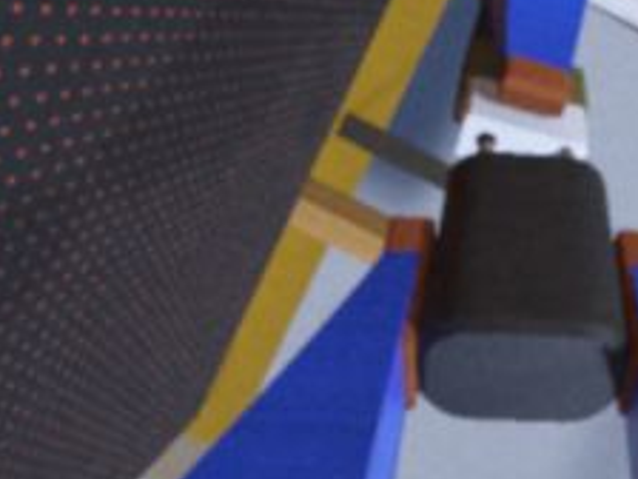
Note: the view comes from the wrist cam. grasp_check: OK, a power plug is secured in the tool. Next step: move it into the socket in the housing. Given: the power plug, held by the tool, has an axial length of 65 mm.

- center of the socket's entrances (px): (521, 150)
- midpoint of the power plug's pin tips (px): (526, 149)
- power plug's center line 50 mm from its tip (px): (523, 308)
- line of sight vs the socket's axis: 34.6 degrees
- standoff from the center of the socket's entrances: 9.1 mm
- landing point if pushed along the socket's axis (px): (526, 128)
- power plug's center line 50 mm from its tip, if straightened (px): (523, 308)

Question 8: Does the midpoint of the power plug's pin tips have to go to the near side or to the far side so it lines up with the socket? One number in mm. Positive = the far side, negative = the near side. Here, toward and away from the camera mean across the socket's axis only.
6.8

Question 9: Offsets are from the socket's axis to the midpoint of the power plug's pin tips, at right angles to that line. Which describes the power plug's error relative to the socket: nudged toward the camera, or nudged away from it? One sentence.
It's nudged toward the camera.

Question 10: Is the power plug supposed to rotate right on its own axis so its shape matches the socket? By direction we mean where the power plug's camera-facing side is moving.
yes

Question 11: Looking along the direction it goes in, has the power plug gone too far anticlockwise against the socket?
Yes
